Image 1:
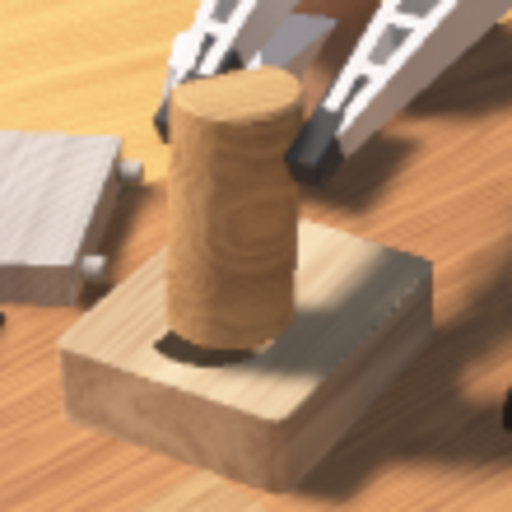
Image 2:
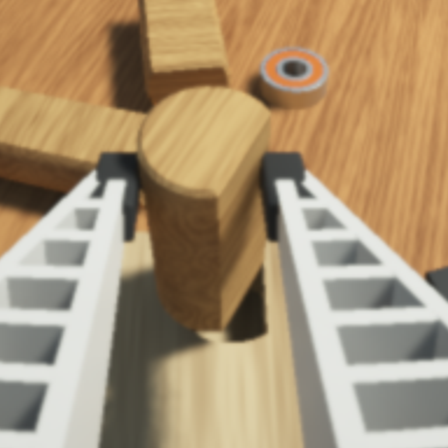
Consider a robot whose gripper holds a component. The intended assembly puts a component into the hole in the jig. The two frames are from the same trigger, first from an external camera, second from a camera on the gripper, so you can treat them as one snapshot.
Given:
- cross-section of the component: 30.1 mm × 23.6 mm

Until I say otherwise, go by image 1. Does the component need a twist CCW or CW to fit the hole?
It needs a 28° twist CCW.
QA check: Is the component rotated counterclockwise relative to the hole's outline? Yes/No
No
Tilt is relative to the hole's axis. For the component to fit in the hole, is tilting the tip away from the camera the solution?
Yes
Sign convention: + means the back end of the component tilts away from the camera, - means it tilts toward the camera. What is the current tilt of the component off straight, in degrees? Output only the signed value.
+4
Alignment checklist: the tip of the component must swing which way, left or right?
right
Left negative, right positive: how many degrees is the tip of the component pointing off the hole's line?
-4°
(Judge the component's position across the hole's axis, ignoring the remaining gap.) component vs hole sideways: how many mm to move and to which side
3.7 mm, left
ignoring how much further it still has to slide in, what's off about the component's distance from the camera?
it's too close
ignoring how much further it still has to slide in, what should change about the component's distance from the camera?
make it farther
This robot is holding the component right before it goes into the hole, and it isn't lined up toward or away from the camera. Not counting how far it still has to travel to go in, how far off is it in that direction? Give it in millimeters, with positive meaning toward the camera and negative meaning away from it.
+2.8 mm
